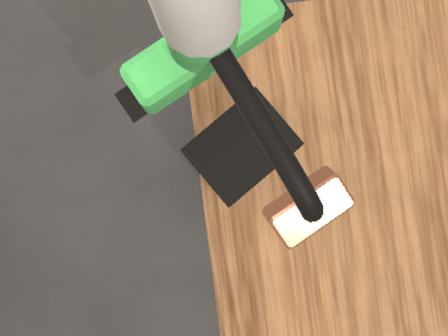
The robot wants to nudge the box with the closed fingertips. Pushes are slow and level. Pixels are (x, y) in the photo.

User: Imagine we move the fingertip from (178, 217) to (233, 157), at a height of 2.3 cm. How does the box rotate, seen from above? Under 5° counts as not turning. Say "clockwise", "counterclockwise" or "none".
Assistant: none
